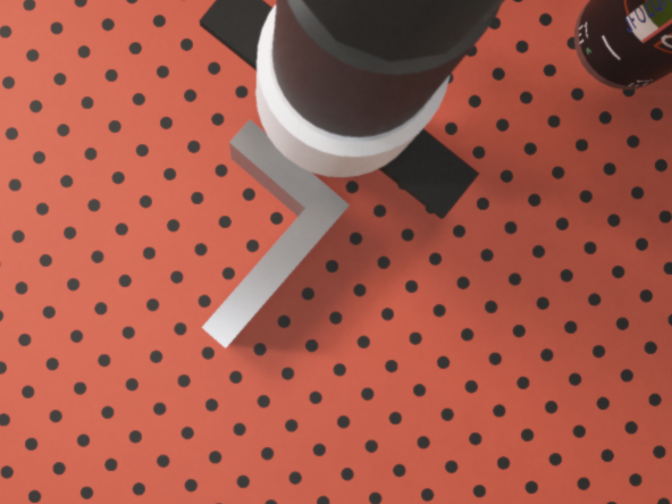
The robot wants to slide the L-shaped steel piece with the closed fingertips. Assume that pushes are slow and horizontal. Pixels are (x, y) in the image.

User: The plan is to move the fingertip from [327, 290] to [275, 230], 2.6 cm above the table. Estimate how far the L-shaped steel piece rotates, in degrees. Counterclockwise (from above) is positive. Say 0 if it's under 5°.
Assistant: 0
